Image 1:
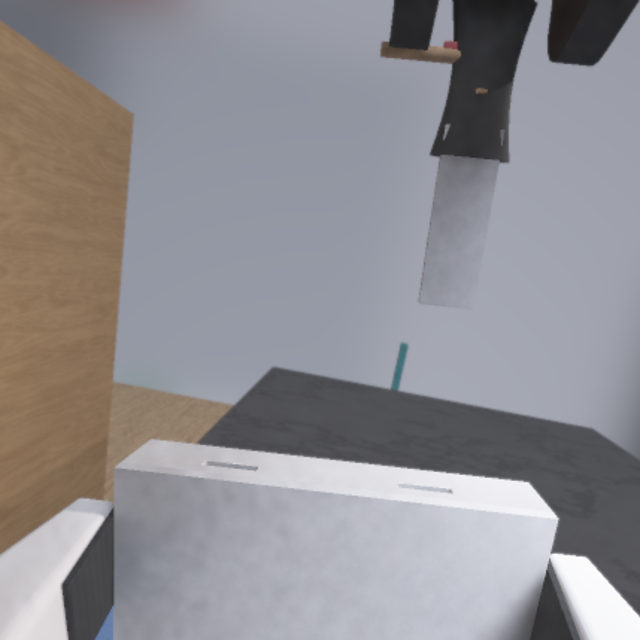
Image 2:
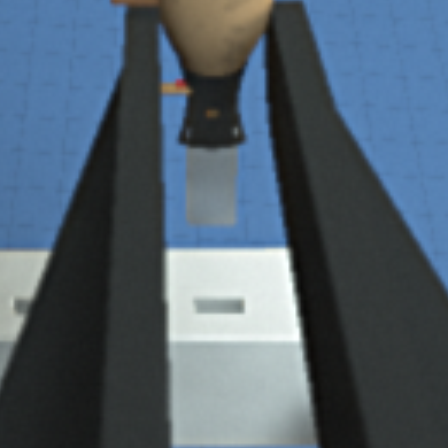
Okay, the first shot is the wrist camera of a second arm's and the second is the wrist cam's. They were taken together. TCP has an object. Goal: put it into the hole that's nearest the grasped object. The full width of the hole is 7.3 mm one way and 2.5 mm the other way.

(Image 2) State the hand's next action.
Move the object 1.3 mm to the right and 3.2 mm further from the camera. Then guide it straight in.
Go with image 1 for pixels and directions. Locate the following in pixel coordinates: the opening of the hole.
[424, 487]
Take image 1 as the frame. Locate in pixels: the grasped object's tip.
[445, 306]
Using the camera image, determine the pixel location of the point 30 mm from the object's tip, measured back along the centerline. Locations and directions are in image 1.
[493, 7]
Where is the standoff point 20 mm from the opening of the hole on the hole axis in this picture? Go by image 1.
[449, 335]
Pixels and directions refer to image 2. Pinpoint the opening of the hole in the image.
[218, 305]
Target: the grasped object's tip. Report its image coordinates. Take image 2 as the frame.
[210, 220]
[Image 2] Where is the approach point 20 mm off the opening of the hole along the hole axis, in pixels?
[220, 217]
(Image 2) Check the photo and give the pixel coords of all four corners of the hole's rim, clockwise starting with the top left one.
[193, 298], [243, 298], [244, 313], [194, 313]
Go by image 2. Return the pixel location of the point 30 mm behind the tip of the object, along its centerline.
[213, 61]
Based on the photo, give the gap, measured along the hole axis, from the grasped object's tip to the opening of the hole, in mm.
23.5 mm
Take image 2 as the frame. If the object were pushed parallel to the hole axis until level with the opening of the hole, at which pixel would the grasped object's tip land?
[209, 325]
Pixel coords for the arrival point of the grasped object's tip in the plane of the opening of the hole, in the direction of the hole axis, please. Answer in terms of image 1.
[415, 492]
